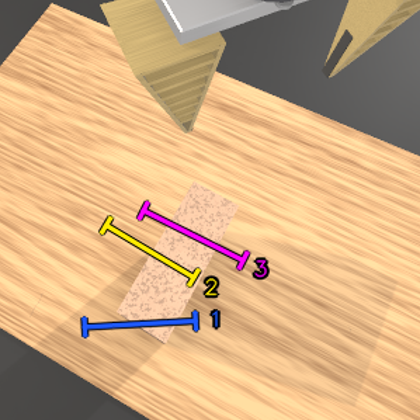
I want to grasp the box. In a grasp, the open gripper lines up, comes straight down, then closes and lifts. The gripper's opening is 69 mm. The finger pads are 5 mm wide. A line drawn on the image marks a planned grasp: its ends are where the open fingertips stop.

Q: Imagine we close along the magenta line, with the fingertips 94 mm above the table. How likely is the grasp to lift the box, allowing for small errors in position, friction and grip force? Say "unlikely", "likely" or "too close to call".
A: likely
